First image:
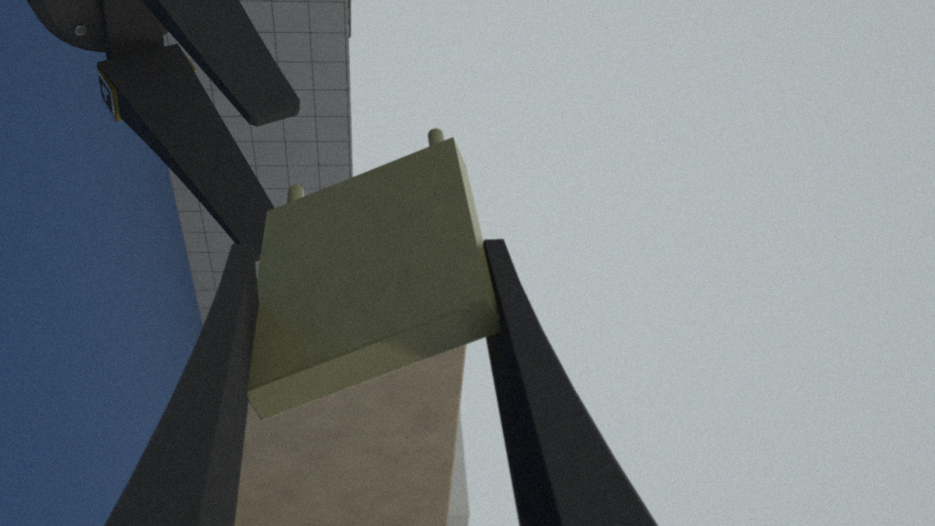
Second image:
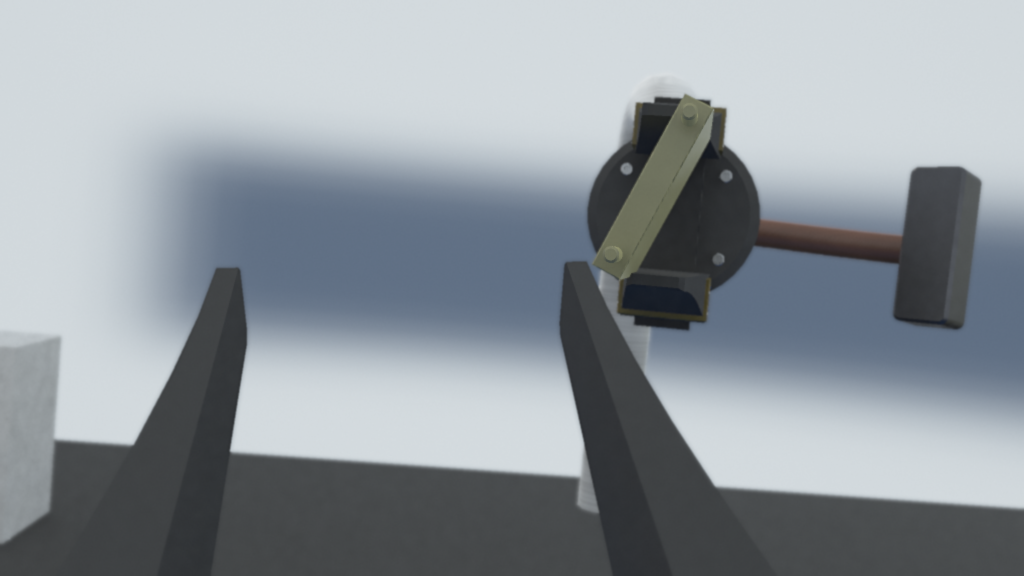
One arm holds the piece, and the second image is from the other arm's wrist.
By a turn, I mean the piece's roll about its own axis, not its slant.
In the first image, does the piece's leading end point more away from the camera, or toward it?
Away
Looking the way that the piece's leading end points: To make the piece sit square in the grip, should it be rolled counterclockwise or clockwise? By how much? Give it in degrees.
23.6° clockwise
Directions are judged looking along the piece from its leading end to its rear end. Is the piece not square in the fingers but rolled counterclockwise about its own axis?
No
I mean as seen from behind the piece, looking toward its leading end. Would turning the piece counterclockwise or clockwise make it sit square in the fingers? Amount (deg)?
23.6° clockwise
